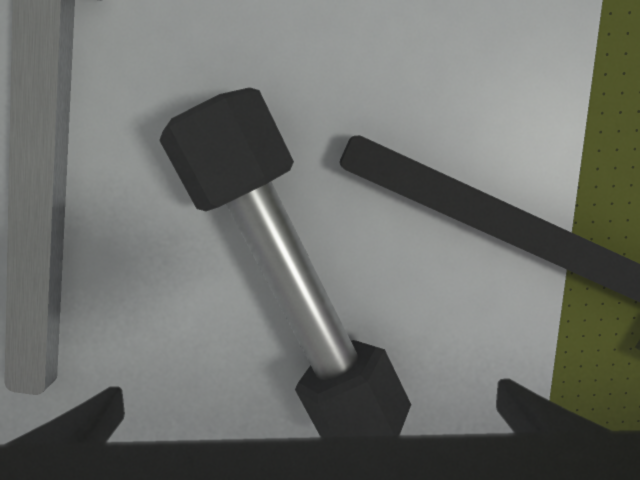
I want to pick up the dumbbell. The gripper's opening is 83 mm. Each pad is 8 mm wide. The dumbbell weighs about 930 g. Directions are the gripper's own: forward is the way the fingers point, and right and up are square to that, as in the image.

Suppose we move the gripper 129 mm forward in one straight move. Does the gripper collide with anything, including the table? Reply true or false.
false
